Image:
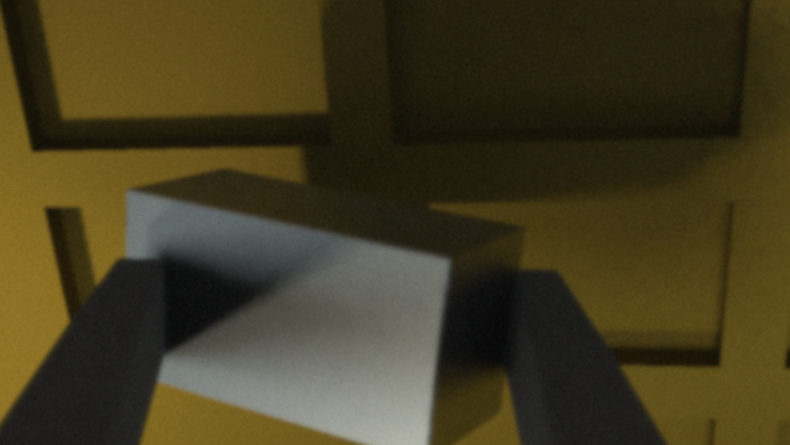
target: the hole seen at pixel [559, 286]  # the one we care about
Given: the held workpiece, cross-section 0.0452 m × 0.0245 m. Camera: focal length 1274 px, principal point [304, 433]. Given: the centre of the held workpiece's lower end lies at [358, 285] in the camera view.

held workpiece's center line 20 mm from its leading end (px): [277, 318]
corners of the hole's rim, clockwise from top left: [396, 203], [734, 201], [720, 367], [406, 361]
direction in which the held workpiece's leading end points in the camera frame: [0.53, -0.29, 0.80]
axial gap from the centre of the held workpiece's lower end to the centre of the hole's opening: 21.2 mm
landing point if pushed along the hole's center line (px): [384, 222]
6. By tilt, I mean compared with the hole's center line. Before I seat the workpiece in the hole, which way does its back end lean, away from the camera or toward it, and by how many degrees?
Toward the camera, by 8.6 degrees.
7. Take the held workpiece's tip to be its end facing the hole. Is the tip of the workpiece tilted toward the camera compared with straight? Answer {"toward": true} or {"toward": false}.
{"toward": false}
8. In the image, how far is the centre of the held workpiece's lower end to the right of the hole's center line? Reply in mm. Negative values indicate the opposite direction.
-27.3
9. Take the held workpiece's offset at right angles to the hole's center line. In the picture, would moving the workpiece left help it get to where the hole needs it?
No
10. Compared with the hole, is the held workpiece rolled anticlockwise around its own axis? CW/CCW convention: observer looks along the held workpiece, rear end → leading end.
no
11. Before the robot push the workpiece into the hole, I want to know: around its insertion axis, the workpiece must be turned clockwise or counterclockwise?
Counterclockwise
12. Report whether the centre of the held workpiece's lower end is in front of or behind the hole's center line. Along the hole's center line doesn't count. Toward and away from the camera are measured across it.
in front
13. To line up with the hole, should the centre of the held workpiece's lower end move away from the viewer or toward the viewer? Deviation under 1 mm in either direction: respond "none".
away
